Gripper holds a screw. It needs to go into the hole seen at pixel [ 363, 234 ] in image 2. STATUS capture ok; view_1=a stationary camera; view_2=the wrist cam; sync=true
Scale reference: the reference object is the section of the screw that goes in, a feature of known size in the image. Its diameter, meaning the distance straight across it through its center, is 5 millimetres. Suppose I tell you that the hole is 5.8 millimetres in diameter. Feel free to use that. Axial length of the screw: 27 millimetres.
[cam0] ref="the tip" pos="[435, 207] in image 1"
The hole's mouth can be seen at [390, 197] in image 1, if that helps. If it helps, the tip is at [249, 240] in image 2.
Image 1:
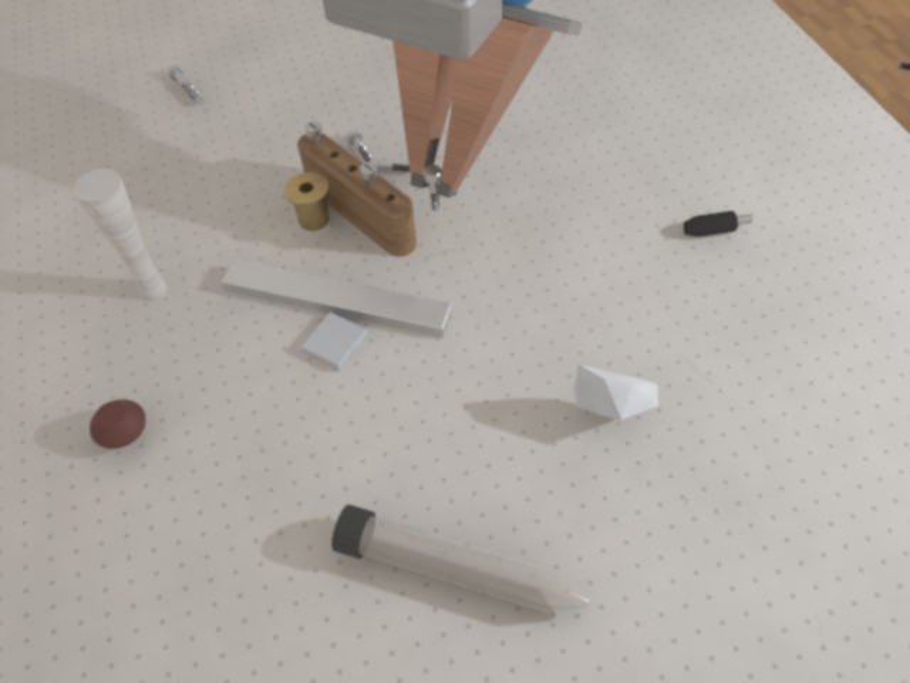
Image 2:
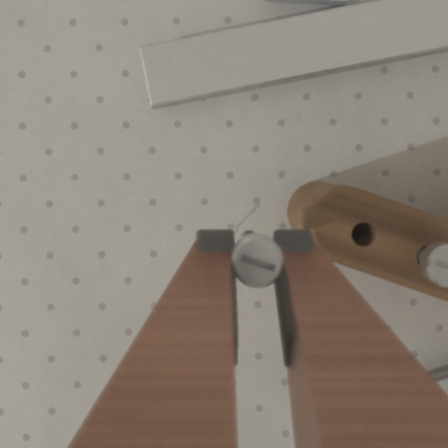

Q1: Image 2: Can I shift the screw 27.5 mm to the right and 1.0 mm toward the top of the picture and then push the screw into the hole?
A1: Yes. It's already straight, so go ahead.
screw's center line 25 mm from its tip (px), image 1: [432, 172]
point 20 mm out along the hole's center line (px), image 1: [386, 169]
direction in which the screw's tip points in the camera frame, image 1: [0.03, 0.58, 0.82]
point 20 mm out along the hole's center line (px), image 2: [391, 248]
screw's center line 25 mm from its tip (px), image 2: [257, 260]
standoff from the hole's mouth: 2.9 mm
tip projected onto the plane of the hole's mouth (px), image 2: [248, 238]
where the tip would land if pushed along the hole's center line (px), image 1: [435, 211]
